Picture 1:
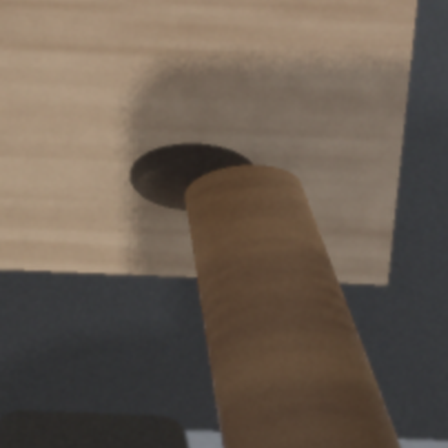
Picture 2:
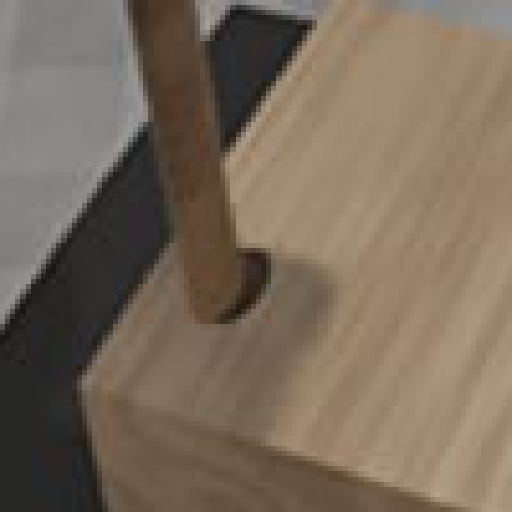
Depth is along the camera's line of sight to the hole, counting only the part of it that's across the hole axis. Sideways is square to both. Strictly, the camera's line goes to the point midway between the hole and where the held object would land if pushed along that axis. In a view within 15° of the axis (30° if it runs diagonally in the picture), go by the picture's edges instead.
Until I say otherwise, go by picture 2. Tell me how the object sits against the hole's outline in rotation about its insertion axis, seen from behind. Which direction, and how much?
Counterclockwise, 9 degrees
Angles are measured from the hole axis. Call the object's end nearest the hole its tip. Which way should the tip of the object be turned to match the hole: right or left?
Left
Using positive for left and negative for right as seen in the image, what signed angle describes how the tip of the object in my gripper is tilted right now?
-4°
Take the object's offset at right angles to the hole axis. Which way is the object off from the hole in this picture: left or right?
left
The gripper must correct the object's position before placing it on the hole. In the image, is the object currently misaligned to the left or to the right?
To the left
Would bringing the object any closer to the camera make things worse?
Yes
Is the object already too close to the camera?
Yes
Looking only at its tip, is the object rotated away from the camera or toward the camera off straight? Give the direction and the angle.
Toward the camera, 3°
